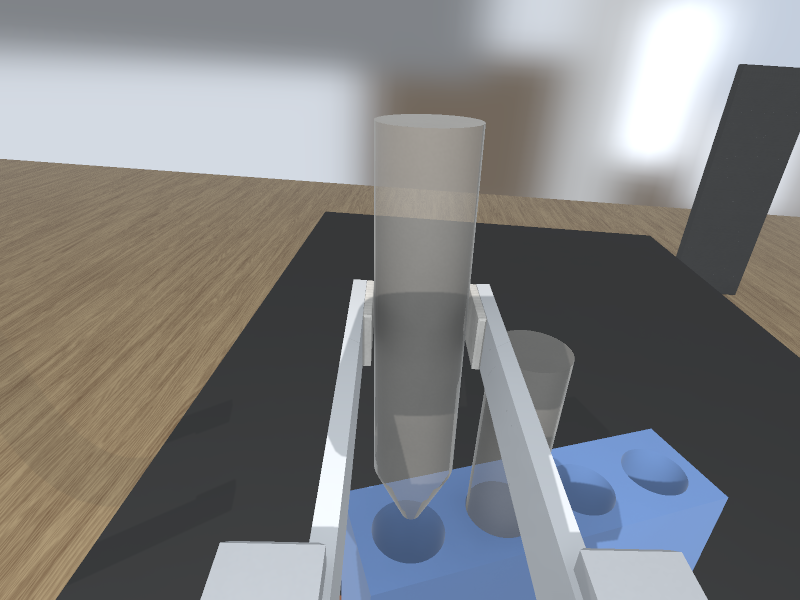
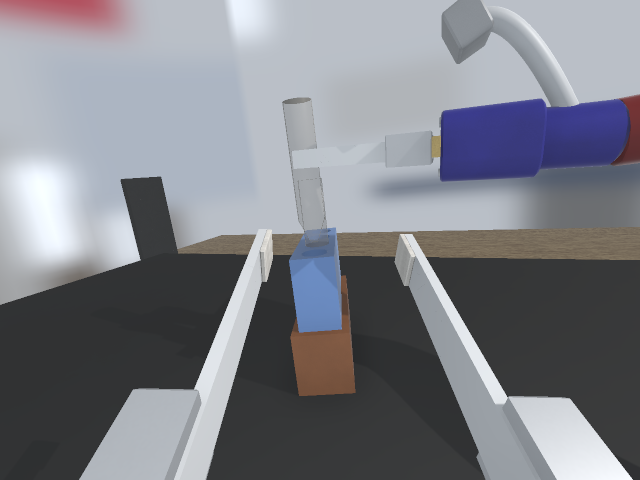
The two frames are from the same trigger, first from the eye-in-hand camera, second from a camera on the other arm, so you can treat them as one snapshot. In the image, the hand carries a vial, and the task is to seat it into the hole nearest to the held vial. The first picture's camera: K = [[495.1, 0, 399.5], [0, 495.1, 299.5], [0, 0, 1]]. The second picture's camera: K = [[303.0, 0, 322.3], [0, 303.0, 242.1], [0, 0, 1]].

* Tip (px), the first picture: (410, 511)
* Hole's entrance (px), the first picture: (408, 529)
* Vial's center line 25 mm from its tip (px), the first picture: (413, 461)
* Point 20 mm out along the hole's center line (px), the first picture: (412, 491)
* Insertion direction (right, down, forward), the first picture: [-0.06, 0.90, 0.44]
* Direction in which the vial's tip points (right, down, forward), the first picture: [-0.02, 0.89, 0.45]
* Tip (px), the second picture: (314, 242)
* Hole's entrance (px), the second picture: (314, 252)
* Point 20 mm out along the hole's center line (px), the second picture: (312, 234)
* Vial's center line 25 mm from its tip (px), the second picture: (311, 218)
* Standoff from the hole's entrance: 11.5 mm
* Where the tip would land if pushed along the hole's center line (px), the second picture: (315, 252)
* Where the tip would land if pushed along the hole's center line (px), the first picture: (408, 532)

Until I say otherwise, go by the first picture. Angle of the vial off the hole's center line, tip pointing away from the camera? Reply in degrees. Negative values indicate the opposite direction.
+1

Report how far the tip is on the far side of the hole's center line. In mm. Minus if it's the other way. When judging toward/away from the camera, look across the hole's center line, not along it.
-1.4

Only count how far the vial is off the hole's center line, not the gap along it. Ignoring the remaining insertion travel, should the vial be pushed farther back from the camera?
Yes.

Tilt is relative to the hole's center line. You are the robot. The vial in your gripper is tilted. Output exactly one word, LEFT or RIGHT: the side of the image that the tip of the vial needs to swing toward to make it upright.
LEFT

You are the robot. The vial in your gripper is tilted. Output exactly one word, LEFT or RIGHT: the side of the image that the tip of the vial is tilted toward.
RIGHT
